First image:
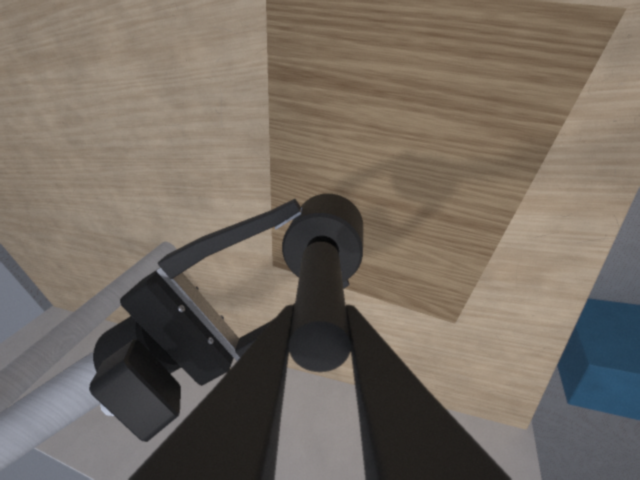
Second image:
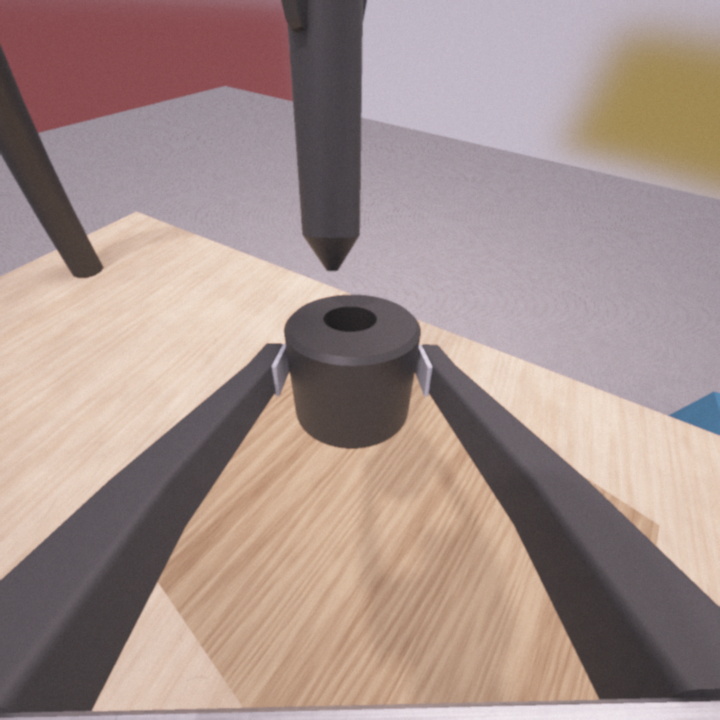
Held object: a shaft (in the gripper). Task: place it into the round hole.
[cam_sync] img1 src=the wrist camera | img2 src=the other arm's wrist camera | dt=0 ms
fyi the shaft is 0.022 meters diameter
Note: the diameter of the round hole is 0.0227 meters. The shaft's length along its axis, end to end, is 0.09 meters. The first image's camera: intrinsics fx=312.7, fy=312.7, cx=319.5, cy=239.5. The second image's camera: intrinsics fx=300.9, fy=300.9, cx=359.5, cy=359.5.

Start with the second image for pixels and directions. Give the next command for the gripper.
Swing the shaft's back end 9° nearer to the camera, pivoting on its tip. Shift the shaft 7.0 mm to the right and 6.0 mm nearer to the camera. Then slide it straight in.

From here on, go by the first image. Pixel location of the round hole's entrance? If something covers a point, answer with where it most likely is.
(322, 250)

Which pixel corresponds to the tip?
(320, 250)

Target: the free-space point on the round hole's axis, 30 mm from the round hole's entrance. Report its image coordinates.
(316, 272)

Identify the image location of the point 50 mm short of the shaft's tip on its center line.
(320, 290)

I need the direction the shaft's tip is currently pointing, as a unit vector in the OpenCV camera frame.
[0.01, -0.35, 0.94]

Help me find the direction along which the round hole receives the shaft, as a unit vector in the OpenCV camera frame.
[0.13, -0.42, 0.90]

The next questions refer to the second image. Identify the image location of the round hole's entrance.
(350, 318)

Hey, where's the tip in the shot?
(332, 270)

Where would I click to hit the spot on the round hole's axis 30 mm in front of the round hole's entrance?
(350, 244)

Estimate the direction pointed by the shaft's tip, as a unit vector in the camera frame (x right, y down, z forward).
[-0.01, 0.89, 0.46]

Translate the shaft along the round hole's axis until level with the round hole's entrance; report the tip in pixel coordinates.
(333, 311)

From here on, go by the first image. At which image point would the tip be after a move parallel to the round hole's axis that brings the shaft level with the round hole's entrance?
(324, 238)

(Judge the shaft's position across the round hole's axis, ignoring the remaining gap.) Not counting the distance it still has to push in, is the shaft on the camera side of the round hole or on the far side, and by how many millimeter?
On the camera side, 9.1 mm.

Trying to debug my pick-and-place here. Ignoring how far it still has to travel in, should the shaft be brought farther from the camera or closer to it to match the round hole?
Farther
